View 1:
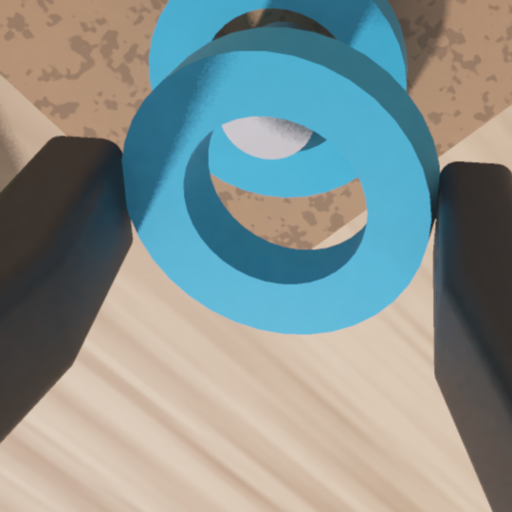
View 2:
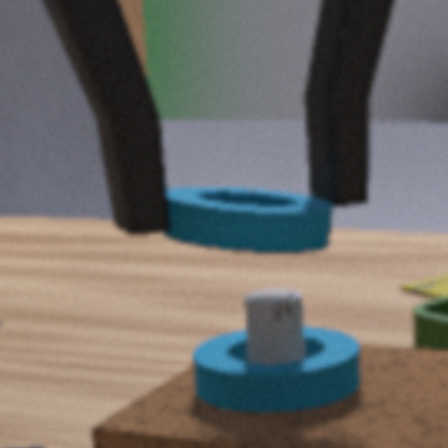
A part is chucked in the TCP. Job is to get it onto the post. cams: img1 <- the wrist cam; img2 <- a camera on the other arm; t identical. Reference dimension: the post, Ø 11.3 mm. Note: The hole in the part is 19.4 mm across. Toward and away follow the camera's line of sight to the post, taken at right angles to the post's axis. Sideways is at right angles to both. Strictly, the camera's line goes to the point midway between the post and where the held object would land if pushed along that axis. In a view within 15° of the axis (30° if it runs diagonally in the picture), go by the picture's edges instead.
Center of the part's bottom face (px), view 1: [294, 172]
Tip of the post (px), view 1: [267, 115]
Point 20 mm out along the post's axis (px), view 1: [239, 192]
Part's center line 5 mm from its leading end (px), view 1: [281, 193]
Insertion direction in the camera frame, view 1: [-0.02, -0.53, 0.85]
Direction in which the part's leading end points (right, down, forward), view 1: [0.12, -0.53, 0.84]
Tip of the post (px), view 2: [273, 296]
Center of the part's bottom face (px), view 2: [245, 238]
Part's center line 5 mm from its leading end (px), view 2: [247, 212]
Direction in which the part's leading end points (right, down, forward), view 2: [-0.08, 0.97, 0.23]
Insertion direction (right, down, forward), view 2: [0.05, 0.96, 0.29]
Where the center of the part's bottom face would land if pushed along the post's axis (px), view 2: [248, 297]
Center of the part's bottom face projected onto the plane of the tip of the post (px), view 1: [305, 130]
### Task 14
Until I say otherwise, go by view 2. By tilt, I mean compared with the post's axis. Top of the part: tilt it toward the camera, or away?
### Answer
Toward
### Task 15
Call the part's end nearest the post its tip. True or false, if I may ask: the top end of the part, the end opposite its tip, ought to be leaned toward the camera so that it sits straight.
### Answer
True
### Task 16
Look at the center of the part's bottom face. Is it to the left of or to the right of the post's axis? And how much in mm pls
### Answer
5 mm left
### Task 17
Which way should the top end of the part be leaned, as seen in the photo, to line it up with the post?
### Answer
Left
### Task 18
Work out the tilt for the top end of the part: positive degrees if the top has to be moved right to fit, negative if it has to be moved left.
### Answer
-8°
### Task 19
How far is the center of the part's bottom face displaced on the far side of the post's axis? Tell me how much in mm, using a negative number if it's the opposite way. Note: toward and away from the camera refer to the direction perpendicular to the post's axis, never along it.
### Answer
0
